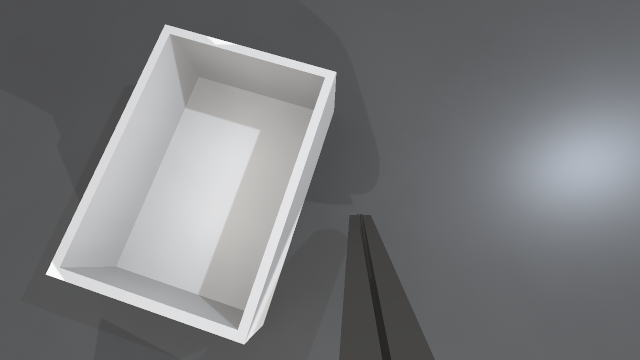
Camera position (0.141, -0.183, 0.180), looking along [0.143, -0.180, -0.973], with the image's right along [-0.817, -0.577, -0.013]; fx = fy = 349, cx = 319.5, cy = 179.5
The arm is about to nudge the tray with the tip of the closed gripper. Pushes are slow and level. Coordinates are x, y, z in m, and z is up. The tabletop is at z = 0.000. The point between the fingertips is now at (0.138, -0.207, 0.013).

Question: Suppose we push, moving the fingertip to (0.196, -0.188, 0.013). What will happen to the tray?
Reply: It slides along with almost no turn.

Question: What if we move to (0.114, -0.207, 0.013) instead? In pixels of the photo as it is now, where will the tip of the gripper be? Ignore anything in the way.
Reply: (401, 251)

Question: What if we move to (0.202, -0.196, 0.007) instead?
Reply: (241, 169)

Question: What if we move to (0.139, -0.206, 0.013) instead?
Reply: (356, 223)

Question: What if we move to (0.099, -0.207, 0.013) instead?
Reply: (429, 270)
